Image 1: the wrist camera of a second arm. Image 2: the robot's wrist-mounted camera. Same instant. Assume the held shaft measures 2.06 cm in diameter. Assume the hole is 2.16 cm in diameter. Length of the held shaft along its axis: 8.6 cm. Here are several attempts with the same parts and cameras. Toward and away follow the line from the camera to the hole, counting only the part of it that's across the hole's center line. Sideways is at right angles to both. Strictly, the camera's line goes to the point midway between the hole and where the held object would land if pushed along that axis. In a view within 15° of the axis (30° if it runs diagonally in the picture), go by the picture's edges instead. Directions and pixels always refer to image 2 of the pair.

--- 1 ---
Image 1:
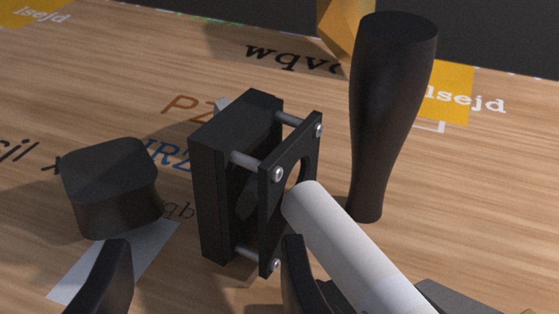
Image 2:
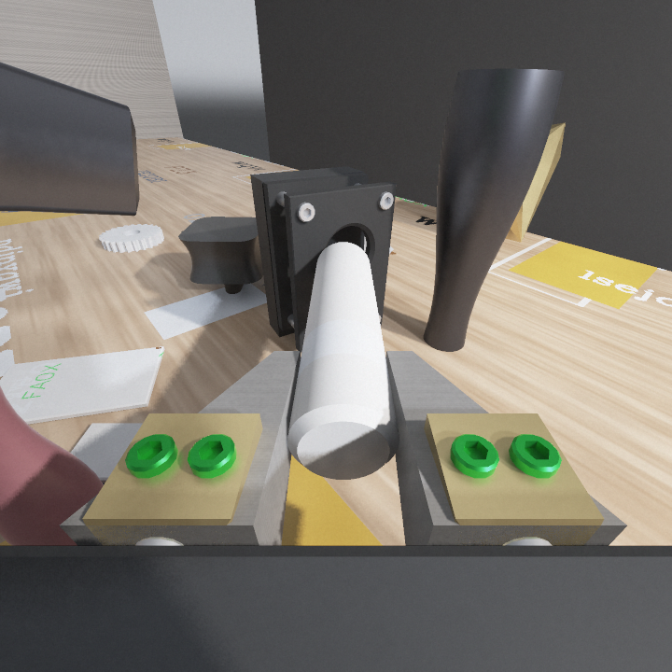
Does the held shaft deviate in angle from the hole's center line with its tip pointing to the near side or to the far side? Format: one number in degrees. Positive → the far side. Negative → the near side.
26
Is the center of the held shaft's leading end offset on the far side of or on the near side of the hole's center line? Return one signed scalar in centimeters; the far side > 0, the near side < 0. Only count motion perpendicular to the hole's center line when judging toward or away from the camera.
-0.31
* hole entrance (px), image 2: (350, 254)
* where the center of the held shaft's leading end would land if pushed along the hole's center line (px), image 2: (337, 262)
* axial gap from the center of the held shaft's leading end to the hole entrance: 0.44 cm

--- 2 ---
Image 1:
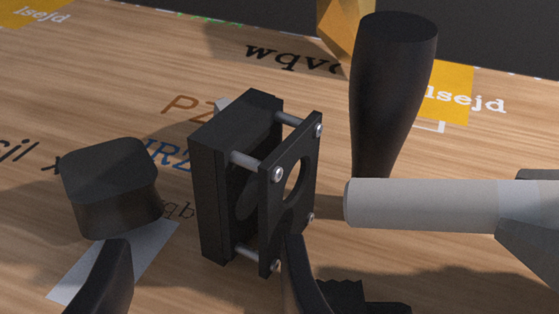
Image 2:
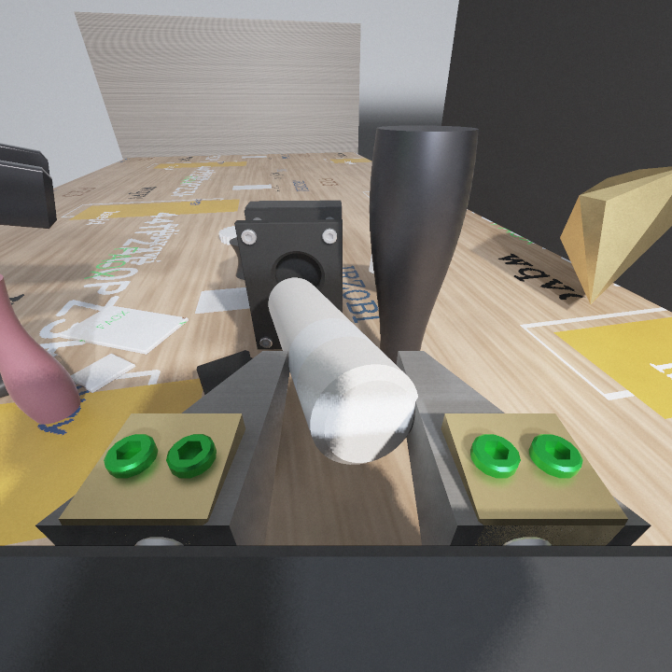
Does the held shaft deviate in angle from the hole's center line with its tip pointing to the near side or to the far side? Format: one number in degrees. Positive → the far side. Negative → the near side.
17
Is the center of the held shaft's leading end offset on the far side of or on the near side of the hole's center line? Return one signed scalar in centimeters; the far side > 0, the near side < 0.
0.01
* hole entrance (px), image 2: (298, 277)
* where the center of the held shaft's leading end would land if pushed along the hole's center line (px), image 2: (298, 277)
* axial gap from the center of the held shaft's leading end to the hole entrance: 2.36 cm

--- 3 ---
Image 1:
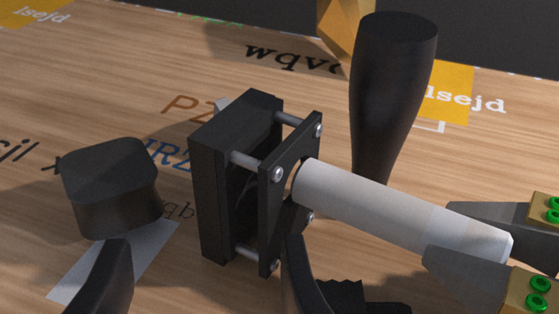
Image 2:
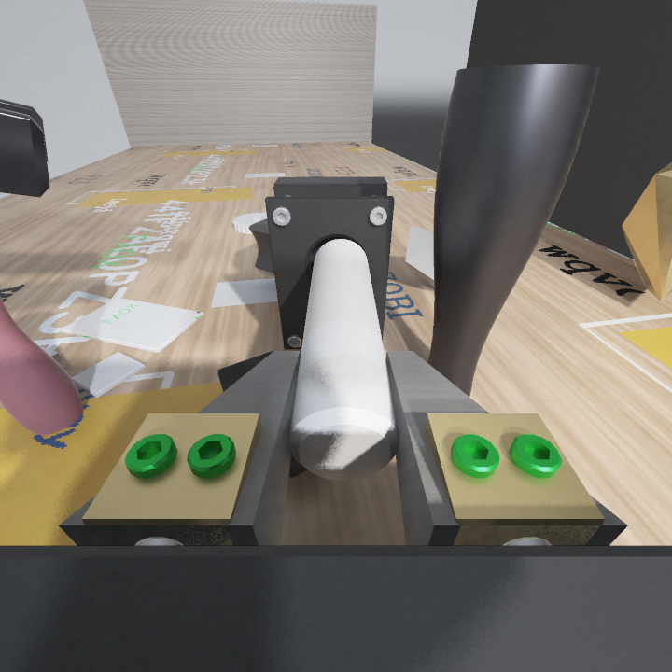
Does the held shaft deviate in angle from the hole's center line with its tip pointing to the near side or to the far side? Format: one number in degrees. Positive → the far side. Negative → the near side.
0
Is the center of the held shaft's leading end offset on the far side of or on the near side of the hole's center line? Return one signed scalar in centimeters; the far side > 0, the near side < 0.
-0.10
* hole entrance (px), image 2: (336, 265)
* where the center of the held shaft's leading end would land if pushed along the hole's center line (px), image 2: (340, 263)
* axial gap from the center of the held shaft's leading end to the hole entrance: 0.02 cm

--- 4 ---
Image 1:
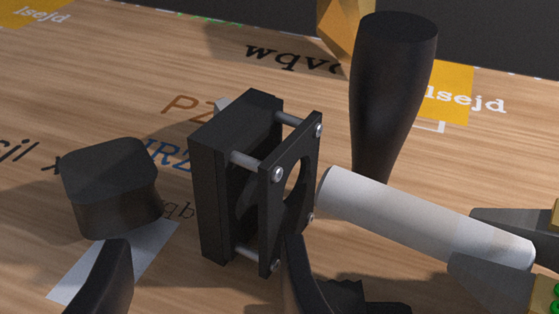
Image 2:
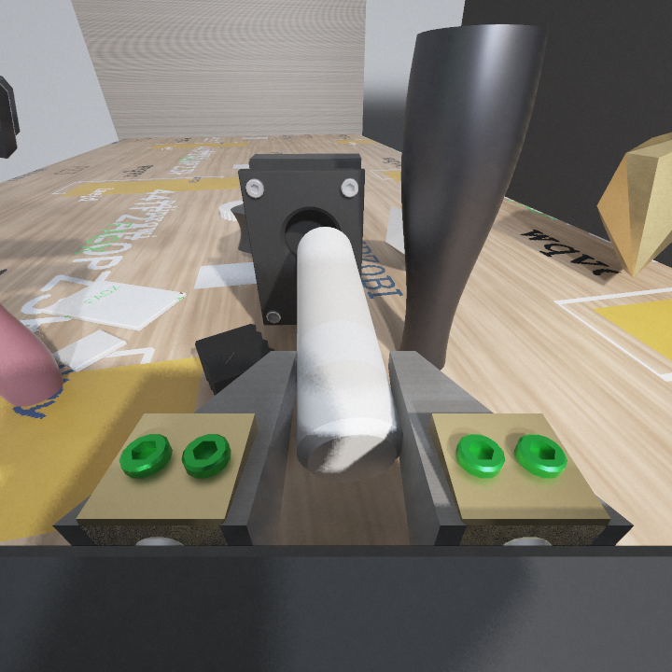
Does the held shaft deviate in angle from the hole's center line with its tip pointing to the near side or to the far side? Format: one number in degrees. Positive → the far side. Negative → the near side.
-4
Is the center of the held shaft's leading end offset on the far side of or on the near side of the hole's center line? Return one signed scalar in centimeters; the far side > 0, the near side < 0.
0.08
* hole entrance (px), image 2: (311, 238)
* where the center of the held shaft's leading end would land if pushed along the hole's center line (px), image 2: (324, 242)
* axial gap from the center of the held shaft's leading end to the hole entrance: 0.94 cm

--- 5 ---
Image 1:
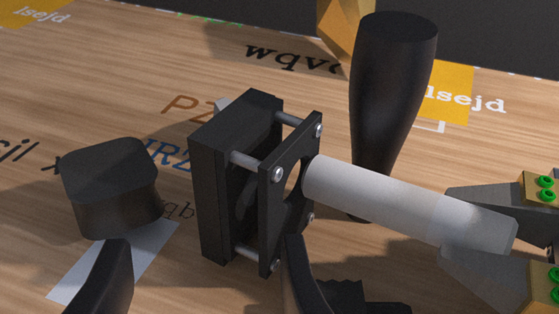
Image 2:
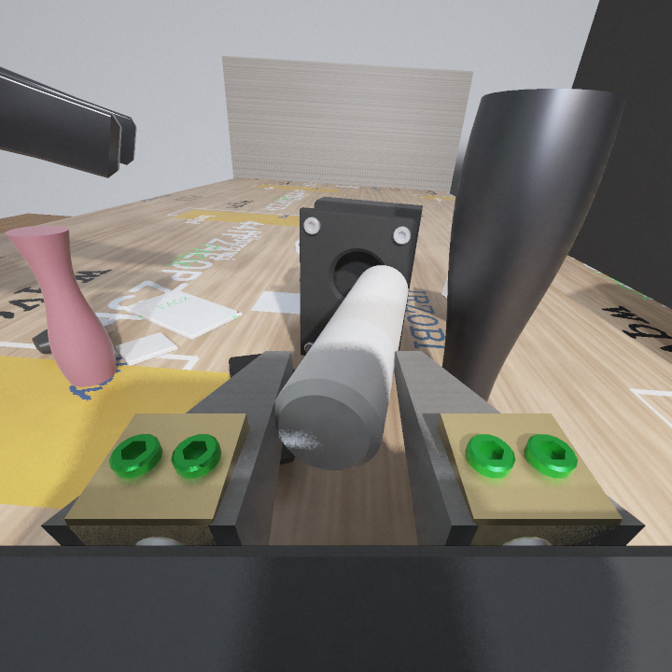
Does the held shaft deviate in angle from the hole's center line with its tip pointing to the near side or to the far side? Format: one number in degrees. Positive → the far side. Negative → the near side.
3
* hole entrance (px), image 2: (357, 279)
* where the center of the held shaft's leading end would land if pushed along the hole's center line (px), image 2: (382, 289)
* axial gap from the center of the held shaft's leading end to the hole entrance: 0.09 cm

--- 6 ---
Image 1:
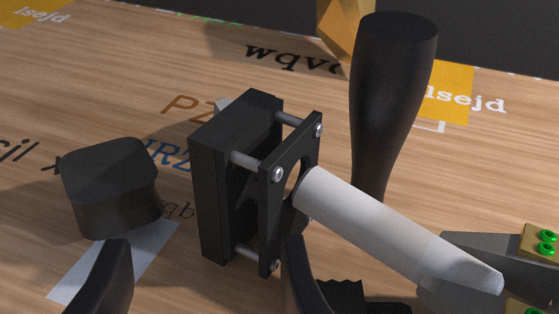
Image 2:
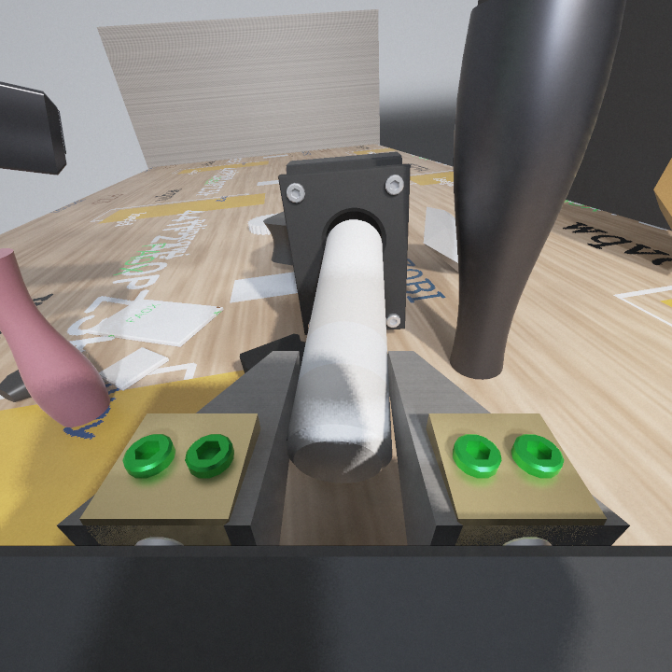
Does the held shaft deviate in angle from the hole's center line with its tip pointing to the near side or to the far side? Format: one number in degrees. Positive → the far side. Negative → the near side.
-8
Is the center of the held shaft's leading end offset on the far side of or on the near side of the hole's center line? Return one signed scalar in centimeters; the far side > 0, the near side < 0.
0.00
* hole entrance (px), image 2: (353, 241)
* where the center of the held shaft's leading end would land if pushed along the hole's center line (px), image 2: (354, 241)
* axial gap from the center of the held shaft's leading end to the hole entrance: 0.26 cm
